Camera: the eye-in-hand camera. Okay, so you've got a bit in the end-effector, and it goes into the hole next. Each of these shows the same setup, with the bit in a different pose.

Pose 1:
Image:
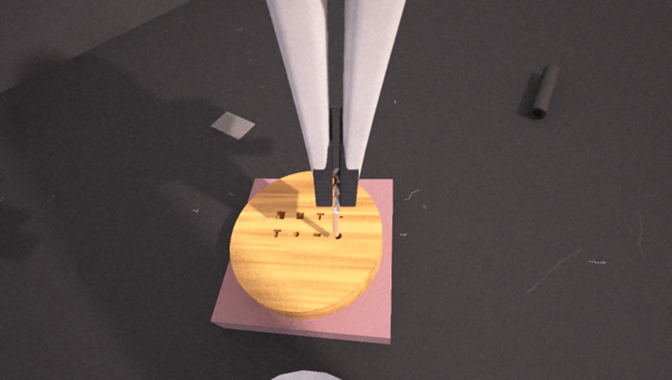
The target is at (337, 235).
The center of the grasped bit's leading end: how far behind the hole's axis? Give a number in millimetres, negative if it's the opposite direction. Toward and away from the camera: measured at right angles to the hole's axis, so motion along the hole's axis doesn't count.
-2.7
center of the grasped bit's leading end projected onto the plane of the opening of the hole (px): (337, 240)

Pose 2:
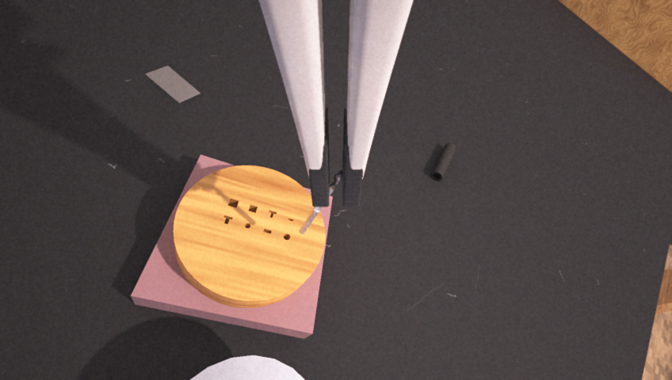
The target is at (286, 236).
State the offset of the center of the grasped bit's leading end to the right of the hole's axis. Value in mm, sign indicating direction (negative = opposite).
1.7
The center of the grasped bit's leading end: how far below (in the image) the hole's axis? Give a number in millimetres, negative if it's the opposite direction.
9.1
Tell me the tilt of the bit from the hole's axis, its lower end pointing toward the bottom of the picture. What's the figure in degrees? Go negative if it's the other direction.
2
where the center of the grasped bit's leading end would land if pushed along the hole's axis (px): (288, 251)

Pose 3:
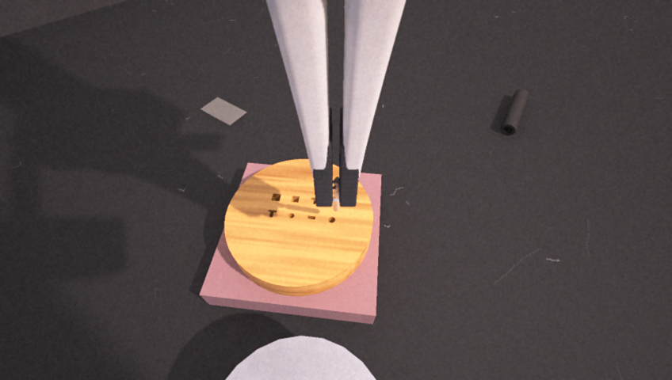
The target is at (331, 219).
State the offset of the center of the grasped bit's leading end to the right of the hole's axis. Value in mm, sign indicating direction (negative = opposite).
2.5
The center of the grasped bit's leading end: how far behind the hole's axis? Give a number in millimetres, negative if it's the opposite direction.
-1.5
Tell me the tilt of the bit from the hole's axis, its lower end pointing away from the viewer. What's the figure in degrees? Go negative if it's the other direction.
21
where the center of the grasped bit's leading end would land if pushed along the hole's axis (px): (336, 221)

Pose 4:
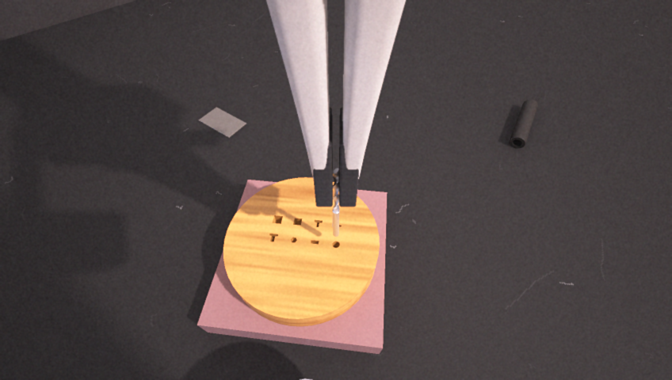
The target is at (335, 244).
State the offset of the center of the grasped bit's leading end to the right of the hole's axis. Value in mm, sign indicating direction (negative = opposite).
0.0
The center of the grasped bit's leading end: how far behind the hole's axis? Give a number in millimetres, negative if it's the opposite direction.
0.0
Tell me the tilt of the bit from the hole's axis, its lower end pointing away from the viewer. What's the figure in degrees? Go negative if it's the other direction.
0
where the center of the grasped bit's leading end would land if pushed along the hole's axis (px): (335, 244)

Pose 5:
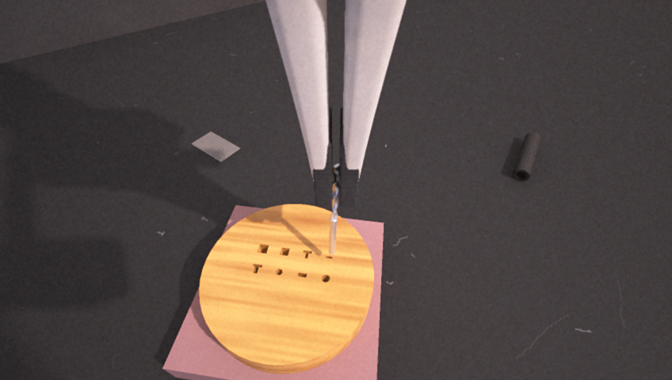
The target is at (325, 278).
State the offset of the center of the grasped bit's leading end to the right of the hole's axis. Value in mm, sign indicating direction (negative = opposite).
3.0
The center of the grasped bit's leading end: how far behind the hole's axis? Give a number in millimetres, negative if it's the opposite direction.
9.1
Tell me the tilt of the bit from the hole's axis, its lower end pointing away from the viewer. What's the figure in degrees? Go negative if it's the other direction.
-10
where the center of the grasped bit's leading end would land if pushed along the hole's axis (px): (331, 261)

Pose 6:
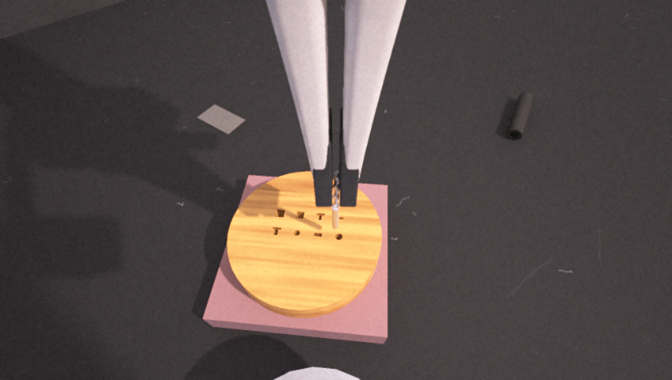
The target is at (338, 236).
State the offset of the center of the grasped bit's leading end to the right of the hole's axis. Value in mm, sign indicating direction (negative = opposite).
-1.9
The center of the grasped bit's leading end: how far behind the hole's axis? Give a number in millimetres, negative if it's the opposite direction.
0.1
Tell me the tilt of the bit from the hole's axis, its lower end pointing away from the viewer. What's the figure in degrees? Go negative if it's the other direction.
6
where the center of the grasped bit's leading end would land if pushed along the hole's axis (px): (335, 236)

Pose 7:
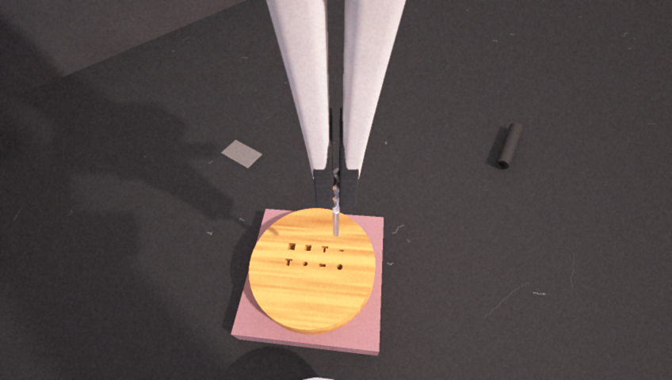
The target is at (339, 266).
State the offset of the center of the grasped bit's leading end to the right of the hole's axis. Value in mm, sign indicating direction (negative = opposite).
0.2
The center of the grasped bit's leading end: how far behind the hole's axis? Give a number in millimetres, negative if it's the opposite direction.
-3.9
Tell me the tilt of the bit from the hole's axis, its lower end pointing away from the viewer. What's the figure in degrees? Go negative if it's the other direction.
-1
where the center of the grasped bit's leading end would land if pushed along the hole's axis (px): (340, 272)

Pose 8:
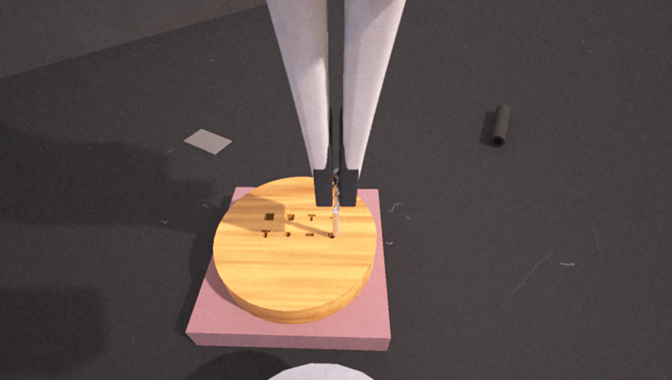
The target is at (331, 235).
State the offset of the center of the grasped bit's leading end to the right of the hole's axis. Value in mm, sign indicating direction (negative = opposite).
2.2
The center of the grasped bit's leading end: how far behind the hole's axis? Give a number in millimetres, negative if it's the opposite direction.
-1.5
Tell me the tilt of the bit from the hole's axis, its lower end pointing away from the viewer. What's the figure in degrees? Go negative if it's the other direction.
8
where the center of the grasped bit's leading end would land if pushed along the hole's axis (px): (335, 237)
